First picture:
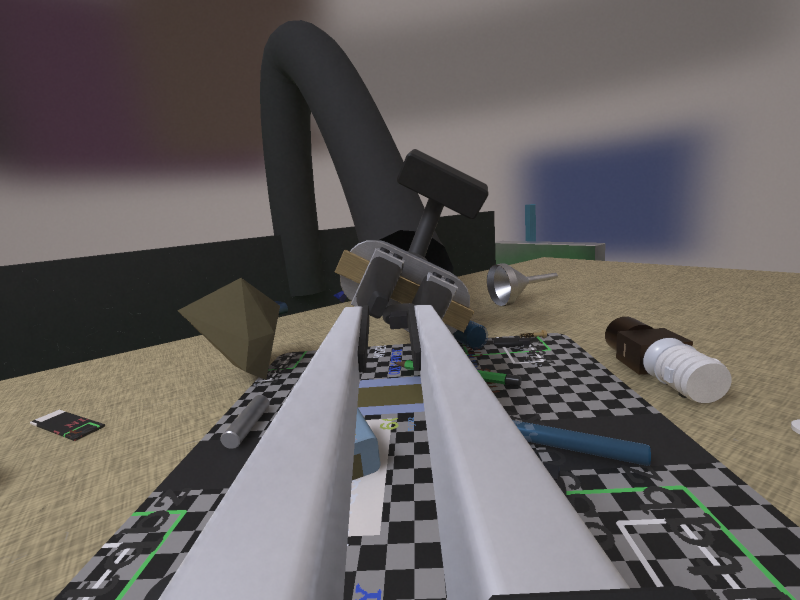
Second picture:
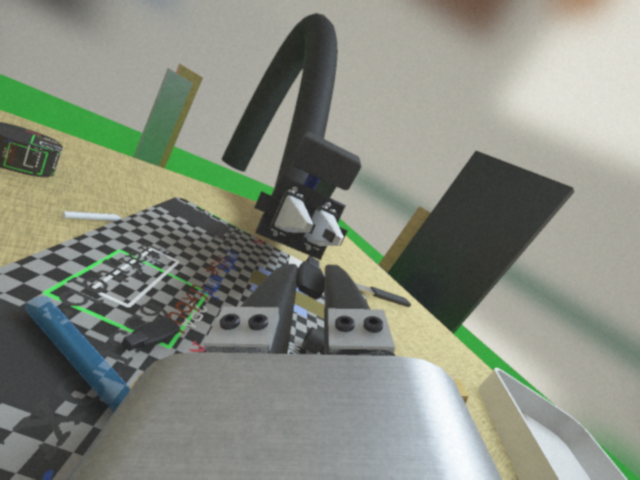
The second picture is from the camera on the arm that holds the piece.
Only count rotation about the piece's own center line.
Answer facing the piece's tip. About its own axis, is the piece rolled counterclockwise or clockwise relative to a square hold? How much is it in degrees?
counterclockwise, 30°

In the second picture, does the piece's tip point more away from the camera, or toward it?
away

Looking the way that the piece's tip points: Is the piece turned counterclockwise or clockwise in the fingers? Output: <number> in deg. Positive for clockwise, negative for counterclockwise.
30

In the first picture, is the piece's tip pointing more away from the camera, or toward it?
toward
